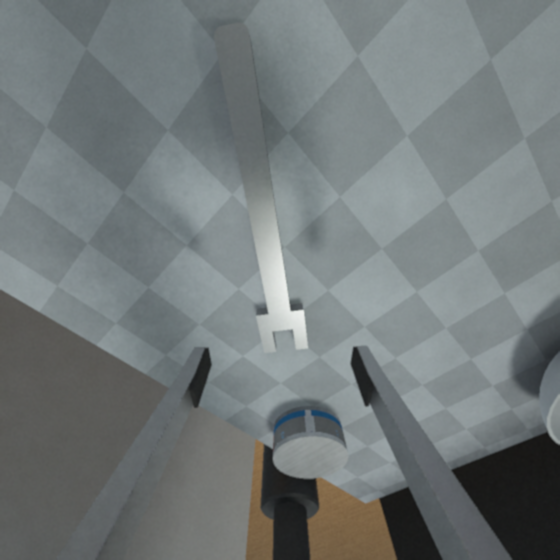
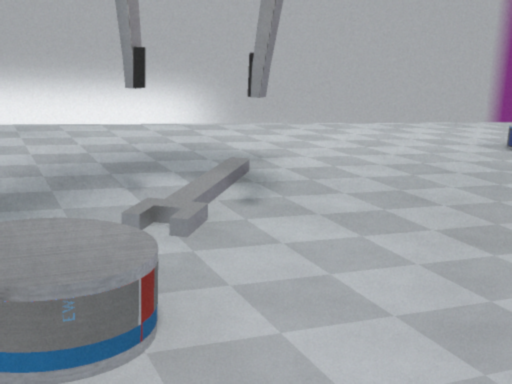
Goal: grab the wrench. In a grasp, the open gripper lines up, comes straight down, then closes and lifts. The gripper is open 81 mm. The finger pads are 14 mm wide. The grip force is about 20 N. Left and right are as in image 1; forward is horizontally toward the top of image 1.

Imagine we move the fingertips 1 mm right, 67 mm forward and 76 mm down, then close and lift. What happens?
It's held firmly, and lifts cleanly.

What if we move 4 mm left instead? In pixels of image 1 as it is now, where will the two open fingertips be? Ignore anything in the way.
[202, 355] and [343, 354]

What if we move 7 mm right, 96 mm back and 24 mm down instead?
[241, 420] and [337, 419]
